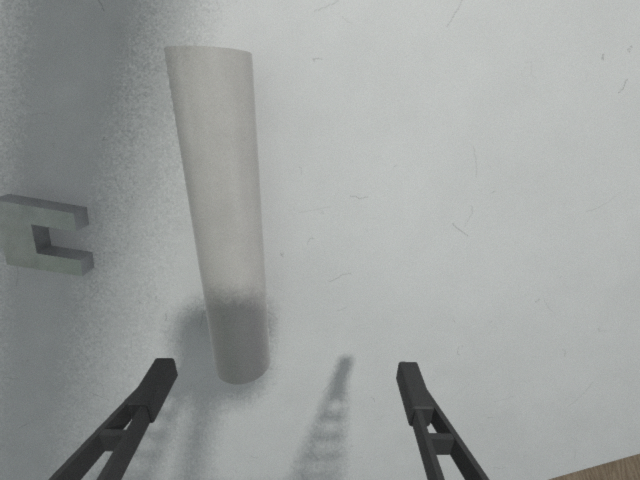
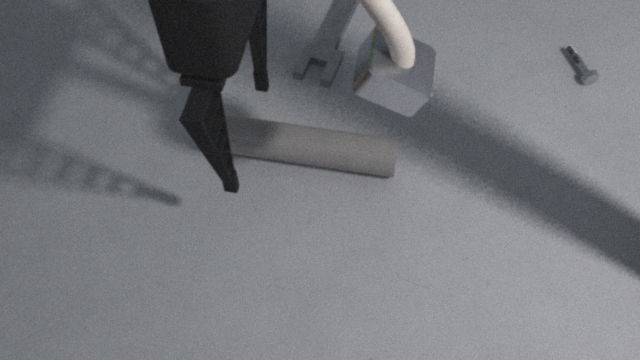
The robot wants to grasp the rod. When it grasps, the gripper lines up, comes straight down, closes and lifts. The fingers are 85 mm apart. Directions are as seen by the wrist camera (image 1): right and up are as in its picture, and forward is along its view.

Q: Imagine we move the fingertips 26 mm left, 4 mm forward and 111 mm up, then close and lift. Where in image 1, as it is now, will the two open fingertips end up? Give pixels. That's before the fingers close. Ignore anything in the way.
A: (116, 83) and (329, 88)

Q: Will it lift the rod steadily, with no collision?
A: Yes.

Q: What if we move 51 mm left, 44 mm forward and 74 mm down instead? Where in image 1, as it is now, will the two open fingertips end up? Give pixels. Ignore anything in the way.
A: (117, 473) and (279, 475)
